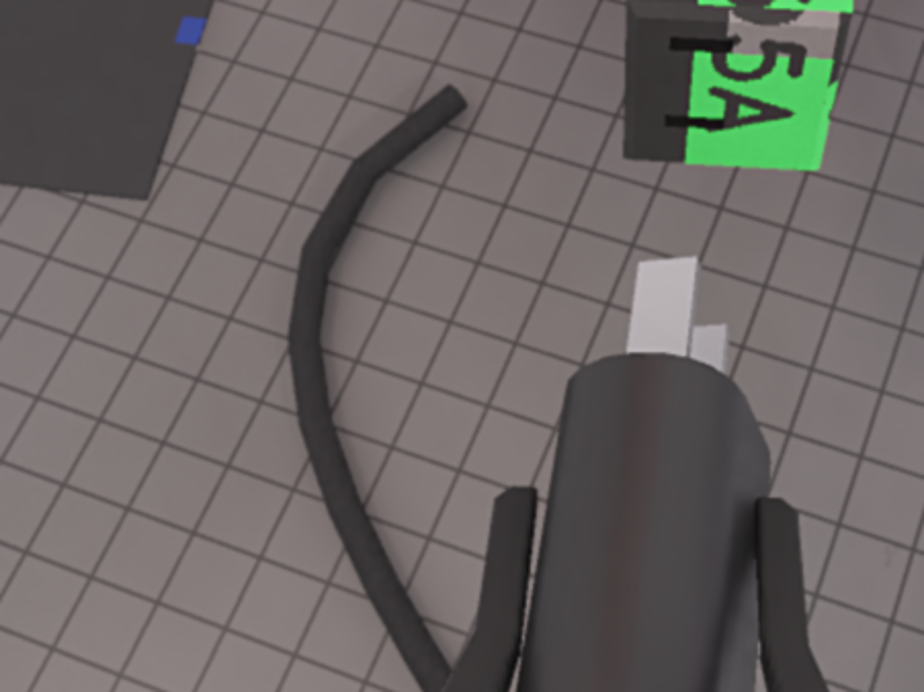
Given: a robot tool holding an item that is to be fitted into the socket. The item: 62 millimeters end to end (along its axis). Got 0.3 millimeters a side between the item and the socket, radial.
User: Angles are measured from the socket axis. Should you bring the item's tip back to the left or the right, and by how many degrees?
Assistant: The left, 3°
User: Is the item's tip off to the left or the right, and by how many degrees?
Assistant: The right, 3°
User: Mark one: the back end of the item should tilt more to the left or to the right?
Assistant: right
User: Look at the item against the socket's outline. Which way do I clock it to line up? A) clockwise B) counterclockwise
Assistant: A
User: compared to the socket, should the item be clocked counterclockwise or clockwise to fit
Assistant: clockwise
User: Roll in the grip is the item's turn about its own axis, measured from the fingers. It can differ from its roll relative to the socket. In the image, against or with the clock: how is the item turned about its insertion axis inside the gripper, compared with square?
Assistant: against the clock
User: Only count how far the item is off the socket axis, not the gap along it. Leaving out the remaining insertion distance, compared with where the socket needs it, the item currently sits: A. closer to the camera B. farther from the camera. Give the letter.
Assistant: B
